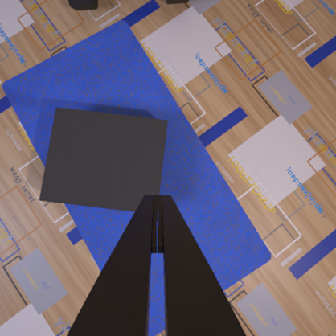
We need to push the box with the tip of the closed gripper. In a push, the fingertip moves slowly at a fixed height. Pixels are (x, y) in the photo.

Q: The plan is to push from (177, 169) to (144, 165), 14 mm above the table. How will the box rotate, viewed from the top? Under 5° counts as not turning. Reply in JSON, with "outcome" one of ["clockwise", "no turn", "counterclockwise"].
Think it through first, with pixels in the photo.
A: In the photo, it goes mostly left.
The center of mass is at (109, 161).
The push's line passes through the center of mass.
Pushing left, through the center of mass, slides it with almost no turn.
Answer: {"outcome": "no turn"}
